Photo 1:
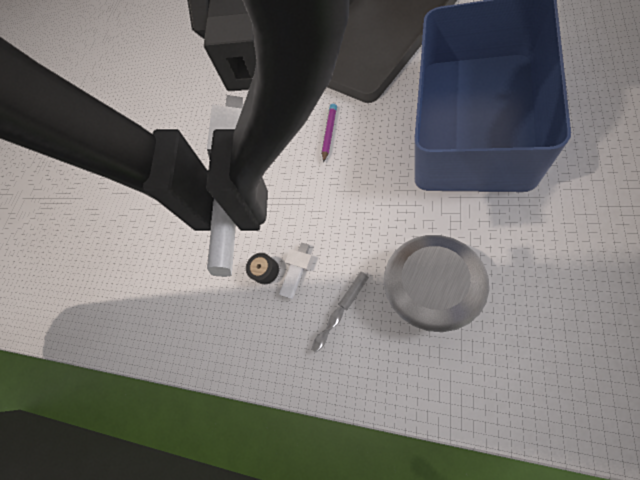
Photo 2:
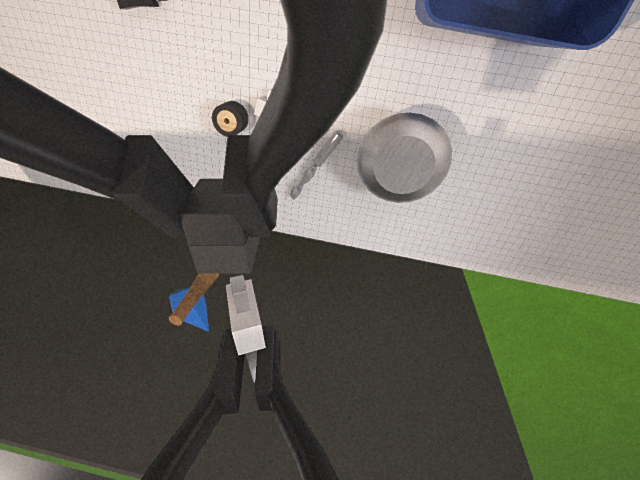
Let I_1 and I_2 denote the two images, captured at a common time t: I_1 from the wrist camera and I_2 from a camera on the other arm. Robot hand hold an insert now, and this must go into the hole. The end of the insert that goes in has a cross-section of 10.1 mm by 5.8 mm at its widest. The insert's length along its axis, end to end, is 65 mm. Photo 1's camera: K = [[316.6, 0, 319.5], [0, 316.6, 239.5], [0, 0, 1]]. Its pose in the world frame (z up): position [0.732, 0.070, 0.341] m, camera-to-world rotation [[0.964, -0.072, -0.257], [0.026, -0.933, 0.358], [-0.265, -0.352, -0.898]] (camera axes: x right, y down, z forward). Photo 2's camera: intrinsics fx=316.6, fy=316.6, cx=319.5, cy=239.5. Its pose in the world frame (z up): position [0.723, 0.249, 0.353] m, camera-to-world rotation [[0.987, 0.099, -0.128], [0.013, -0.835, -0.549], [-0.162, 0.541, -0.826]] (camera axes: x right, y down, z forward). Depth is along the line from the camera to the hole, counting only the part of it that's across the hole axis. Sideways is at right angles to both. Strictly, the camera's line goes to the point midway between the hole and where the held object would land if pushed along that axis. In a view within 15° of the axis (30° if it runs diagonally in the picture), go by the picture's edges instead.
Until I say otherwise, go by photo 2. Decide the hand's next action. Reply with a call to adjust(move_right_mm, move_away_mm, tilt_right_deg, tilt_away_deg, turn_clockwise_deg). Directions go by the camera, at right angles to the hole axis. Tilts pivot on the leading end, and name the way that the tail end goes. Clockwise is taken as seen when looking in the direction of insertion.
adjust(0.1, 0.0, 0, 0, -18)
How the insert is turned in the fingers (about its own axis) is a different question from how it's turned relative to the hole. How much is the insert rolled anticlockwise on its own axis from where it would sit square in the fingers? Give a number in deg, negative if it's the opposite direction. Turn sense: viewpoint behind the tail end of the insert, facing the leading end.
-13
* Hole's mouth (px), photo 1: (239, 68)
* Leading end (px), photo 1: (235, 104)
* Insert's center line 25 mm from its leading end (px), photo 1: (230, 163)
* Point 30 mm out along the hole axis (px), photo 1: (232, 134)
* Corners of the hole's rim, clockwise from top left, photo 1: (226, 58), (242, 57), (251, 78), (236, 79)
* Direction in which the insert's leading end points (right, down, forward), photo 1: [0.00, -0.96, 0.29]
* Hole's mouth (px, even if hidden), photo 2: (231, 252)
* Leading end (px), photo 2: (237, 284)
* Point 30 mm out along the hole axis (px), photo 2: (242, 304)
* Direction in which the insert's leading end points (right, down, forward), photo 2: [0.00, -0.79, -0.61]
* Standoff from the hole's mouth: 17.1 mm
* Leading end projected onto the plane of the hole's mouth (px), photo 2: (230, 252)
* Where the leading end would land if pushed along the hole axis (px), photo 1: (238, 68)
